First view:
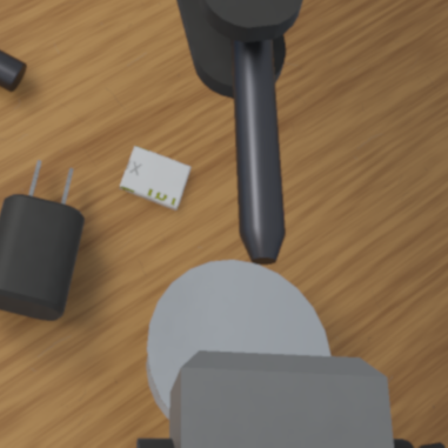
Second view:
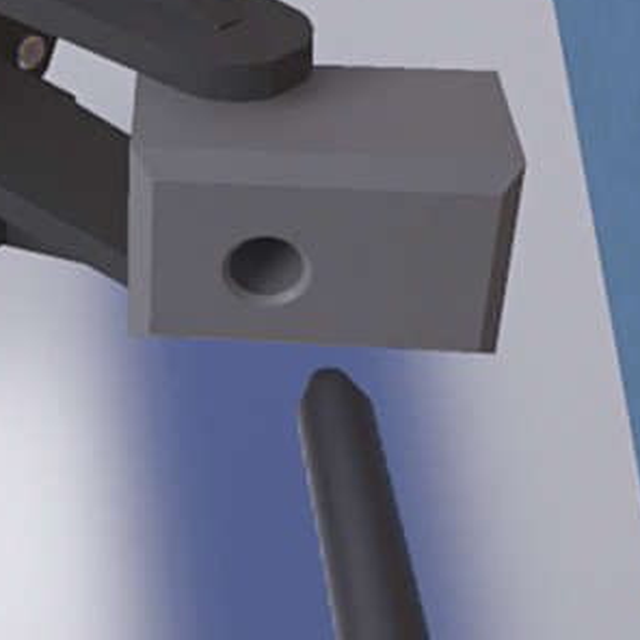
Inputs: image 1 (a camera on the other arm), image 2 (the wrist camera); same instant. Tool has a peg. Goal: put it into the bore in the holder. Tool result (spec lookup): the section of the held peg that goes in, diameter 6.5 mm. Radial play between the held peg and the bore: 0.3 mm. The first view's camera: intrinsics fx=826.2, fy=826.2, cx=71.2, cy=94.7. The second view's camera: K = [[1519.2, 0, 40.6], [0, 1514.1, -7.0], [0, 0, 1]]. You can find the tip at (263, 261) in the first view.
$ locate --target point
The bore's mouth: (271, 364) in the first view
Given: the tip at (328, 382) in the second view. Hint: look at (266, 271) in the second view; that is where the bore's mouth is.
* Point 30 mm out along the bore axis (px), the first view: (261, 143)
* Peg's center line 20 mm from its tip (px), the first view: (256, 132)
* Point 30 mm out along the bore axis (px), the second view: (278, 518)
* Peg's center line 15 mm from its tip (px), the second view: (357, 518)
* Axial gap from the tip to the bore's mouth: 14.3 mm
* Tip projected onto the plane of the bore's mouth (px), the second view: (318, 276)
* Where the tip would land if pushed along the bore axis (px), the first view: (268, 368)

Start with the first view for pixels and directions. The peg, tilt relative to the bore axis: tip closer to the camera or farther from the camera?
Closer

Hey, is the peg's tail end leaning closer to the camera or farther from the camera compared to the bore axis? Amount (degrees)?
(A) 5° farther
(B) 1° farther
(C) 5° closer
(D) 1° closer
A

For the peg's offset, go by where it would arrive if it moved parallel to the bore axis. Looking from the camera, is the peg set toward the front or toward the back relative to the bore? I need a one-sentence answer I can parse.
It is set toward the back.

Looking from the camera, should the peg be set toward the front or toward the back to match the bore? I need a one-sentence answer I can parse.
It should be set toward the front.

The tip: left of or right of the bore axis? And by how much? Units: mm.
0.4 mm left

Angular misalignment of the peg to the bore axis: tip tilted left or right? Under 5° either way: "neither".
neither

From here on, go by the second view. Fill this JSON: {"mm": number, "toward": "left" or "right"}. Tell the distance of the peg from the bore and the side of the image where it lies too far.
{"mm": 4.7, "toward": "right"}
